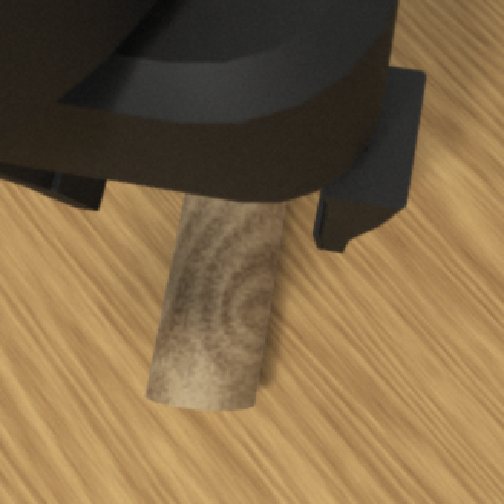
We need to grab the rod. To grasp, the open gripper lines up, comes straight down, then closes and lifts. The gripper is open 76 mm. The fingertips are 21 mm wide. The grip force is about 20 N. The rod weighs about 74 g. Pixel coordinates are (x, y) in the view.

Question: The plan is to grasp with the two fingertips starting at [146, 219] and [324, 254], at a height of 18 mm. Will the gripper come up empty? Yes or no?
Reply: No
